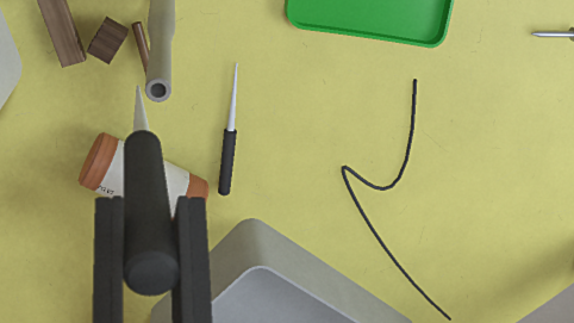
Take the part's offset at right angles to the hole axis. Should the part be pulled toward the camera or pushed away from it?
pushed
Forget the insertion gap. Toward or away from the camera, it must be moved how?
Away from the camera
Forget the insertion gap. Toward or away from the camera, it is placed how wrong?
Too much toward the camera
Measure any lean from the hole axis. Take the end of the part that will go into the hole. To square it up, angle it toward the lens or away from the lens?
Toward the lens
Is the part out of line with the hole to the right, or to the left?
left
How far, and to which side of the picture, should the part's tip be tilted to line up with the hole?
4° to the right
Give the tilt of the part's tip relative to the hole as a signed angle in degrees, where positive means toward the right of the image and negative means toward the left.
-4°
